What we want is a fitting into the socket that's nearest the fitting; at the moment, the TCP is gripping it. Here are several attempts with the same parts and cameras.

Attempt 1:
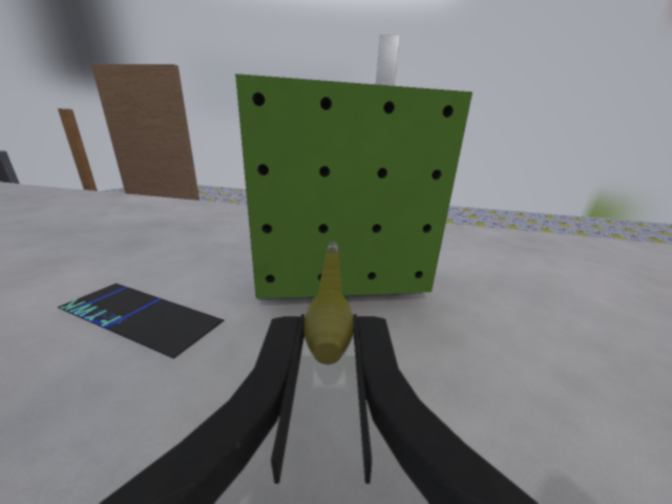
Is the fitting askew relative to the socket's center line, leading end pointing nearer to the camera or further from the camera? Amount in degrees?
2.3° further
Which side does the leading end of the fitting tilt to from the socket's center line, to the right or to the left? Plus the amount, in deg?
7.6° right
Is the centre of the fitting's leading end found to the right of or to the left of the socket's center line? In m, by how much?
0.0018 m right
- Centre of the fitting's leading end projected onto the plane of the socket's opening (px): (329, 235)

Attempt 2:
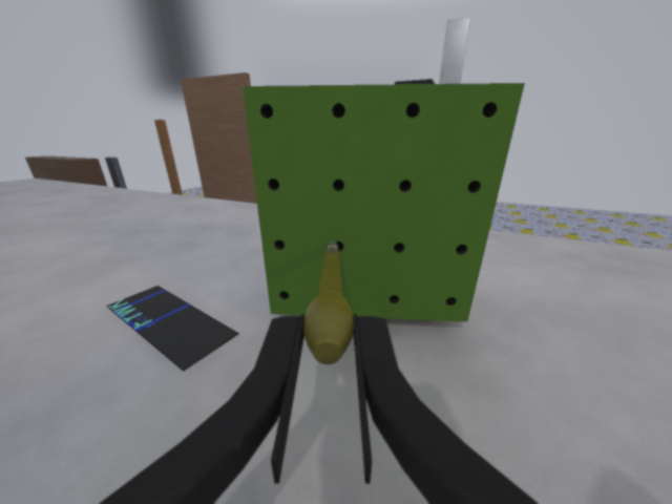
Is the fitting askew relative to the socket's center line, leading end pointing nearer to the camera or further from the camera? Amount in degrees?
1.4° further
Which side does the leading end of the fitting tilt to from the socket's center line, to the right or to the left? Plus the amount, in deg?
3.6° left
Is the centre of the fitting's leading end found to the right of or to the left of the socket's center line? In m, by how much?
0.0026 m left
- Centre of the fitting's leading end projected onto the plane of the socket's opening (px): (332, 245)

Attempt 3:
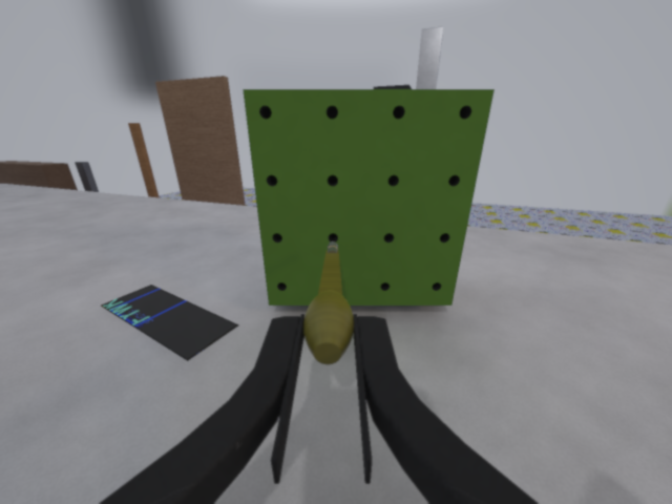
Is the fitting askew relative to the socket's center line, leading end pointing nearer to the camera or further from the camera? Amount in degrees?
0.0°
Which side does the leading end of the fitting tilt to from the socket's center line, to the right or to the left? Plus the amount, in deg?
0.0°
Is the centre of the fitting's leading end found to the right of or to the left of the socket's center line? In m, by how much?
0.0000 m
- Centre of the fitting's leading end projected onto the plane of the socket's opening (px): (333, 238)

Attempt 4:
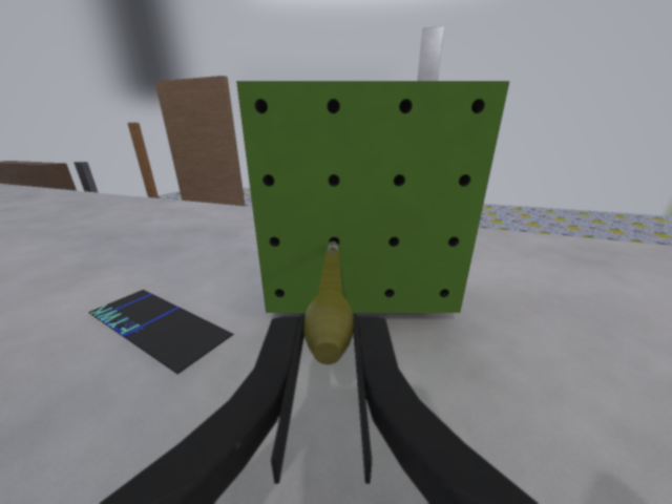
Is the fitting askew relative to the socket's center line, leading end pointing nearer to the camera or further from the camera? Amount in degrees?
0.0°
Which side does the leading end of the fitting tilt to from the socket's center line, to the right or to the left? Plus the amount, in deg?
0.0°
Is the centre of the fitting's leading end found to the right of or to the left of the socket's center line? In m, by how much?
0.0006 m left
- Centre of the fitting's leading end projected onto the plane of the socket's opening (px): (332, 244)

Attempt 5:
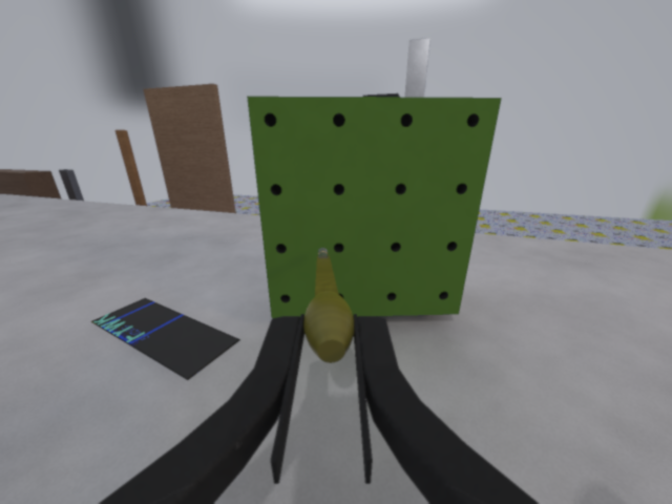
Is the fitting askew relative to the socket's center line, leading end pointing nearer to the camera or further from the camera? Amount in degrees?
1.7° further
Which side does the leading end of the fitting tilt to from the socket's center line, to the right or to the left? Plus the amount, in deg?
2.7° left
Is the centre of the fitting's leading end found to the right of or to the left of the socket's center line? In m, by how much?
0.0076 m left
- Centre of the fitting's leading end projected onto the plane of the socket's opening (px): (322, 247)

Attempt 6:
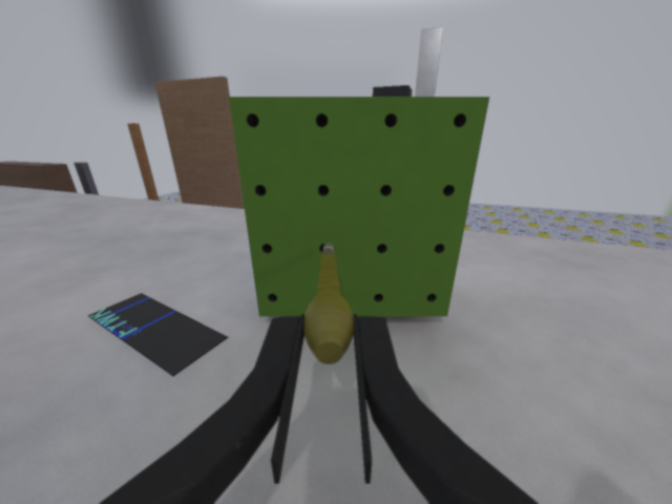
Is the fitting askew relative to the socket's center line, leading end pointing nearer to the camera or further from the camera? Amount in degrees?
0.8° further
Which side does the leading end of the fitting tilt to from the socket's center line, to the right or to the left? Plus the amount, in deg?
1.9° left
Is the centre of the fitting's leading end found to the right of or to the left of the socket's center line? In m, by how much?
0.0018 m right
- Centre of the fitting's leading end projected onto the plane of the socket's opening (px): (328, 243)

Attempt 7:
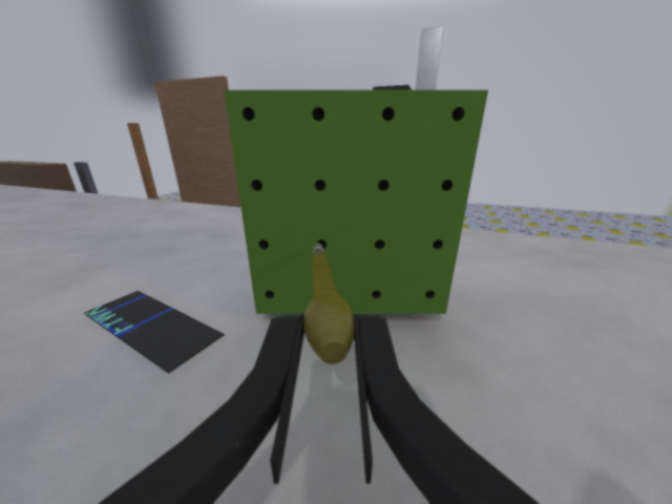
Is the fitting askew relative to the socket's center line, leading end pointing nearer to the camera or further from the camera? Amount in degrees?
1.8° further
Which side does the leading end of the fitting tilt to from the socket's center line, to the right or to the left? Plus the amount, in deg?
6.9° left
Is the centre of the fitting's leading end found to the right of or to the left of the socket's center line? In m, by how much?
0.0017 m left
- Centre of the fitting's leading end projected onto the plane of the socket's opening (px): (318, 243)

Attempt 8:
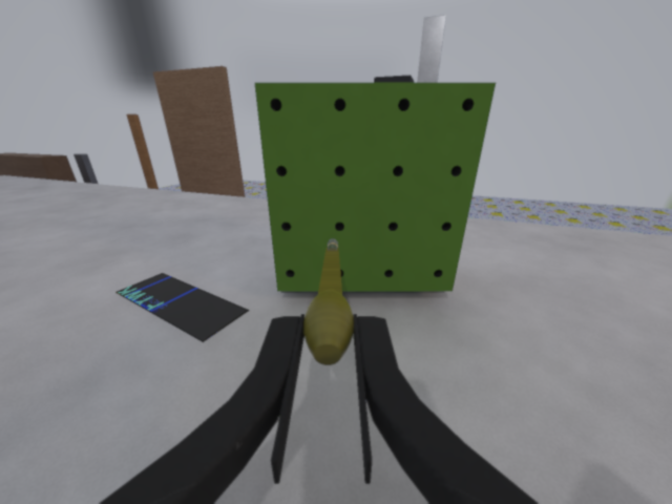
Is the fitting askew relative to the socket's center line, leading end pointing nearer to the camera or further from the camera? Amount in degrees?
0.0°
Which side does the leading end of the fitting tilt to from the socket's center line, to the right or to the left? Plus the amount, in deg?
0.0°
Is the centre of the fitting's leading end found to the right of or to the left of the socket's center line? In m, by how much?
0.0032 m left
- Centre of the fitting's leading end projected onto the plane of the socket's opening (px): (333, 229)
